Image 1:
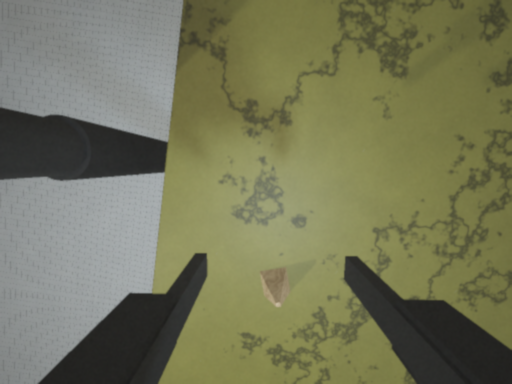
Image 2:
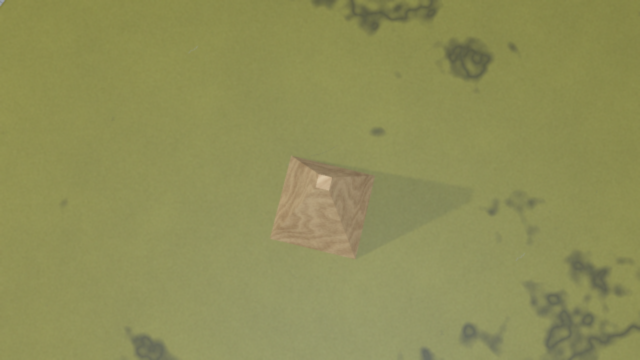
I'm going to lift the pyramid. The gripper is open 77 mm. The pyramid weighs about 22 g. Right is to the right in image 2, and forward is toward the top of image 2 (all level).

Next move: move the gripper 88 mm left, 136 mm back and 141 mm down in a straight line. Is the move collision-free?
Yes
